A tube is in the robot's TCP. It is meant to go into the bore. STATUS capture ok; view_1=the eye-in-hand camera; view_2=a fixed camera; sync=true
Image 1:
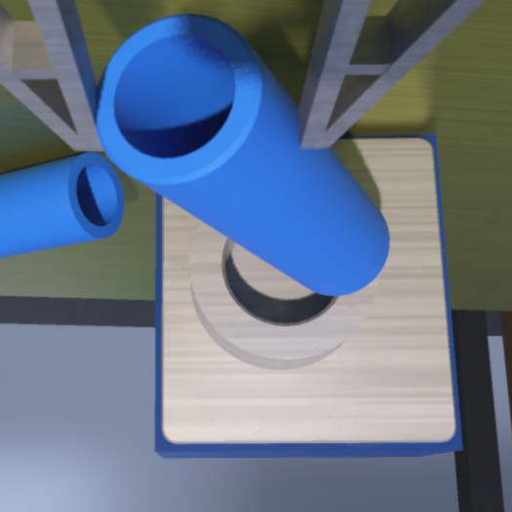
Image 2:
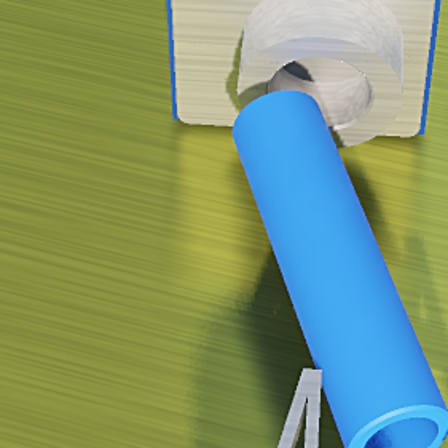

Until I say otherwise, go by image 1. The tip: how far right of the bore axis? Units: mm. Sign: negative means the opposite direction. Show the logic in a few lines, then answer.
Tip at (335, 242), bore at (284, 263)
Gap along the axis ≈ 7.0 mm
Pushed straight in, it lands at (331, 251)
Its miss has a component of 47.2 px right
Scale that way ≈ 5.08 px/mm
Offset = 47.2 / 5.08 = 9.3 mm
Answer: +9.3
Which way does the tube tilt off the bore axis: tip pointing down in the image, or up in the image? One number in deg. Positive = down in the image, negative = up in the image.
-2
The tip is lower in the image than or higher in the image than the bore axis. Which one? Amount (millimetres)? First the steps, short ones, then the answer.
Tip at (335, 242), bore at (284, 263)
Gap along the axis ≈ 7.0 mm
Pushed straight in, it lands at (331, 251)
Its miss has a component of 12.4 px up in the image
Scale that way ≈ 4.94 px/mm
Offset = 12.4 / 4.94 = 2.5 mm
Answer: 2.5 mm higher
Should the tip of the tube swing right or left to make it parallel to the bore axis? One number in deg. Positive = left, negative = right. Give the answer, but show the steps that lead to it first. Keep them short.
Tip at (335, 242)
50 mm back along its center line: (258, 173)
If it were straight, that would be at (381, 156)
The difference has a component of 120.4 px left
At about 7.02 px/mm, that's 120.4 / 7.02 = 17.2 mm
Its tail end leans asin(17.2 / 50) = 20° that way, so its tip points right
Answer: +20
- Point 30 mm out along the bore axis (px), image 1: (298, 223)
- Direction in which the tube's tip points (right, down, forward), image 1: [0.36, 0.24, 0.90]
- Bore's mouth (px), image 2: (319, 95)
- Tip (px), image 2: (276, 123)
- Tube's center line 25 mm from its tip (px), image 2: (309, 206)
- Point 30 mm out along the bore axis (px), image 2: (312, 199)
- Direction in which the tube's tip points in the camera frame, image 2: [-0.27, -0.66, 0.70]
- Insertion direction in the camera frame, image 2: [0.08, -0.71, 0.70]
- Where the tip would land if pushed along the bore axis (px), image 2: (278, 99)
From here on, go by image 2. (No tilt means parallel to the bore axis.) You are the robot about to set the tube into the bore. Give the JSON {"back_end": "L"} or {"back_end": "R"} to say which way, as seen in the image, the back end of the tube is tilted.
{"back_end": "R"}
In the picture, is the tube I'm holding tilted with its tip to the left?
Yes
